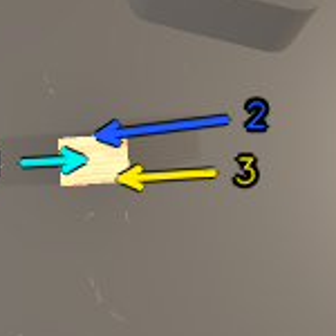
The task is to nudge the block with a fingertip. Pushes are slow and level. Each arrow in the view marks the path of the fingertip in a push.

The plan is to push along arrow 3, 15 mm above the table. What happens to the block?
It slides, and turns clockwise by about 10° (seen from above).
